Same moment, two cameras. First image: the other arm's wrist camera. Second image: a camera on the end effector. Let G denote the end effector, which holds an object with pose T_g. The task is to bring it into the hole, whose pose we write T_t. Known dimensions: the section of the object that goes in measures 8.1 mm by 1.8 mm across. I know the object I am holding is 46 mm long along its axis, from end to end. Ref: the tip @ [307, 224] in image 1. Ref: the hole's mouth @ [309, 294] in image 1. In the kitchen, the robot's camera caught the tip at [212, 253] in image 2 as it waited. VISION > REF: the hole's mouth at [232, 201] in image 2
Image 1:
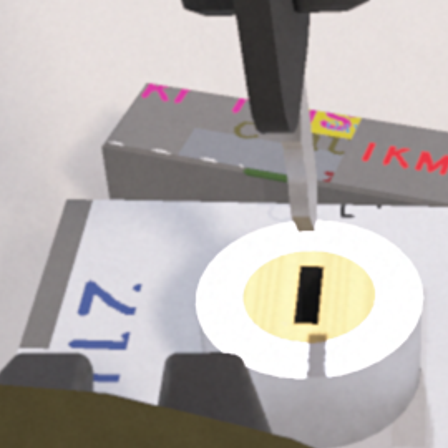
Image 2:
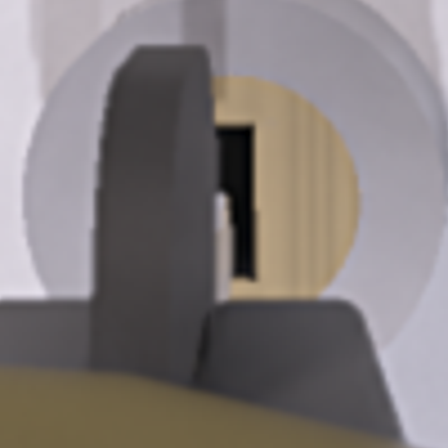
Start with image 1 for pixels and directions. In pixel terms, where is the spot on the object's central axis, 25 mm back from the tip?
[281, 19]

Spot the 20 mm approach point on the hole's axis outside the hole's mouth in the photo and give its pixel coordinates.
[301, 142]

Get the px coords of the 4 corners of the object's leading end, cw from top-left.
[299, 216], [317, 216], [315, 232], [297, 232]

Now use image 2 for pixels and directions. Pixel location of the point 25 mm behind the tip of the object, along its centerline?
[175, 358]

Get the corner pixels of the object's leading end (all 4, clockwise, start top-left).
[194, 230], [230, 230], [230, 277], [195, 277]

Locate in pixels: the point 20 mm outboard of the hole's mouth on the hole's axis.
[186, 284]

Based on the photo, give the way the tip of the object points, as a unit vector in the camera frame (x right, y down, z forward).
[-0.02, -0.06, 1.00]

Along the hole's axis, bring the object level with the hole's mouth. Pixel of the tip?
[231, 218]

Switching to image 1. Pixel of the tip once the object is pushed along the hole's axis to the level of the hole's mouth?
[310, 288]

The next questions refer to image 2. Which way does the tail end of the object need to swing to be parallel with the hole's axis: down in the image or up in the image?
Down

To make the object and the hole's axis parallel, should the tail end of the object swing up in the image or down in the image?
Down

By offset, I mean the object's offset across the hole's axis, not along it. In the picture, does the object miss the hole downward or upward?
It misses downward in the picture.

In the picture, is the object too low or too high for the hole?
It's too low in the picture.

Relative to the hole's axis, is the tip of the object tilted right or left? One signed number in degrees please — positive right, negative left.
-3

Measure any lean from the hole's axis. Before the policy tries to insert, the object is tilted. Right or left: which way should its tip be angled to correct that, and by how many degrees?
Right, 3 degrees
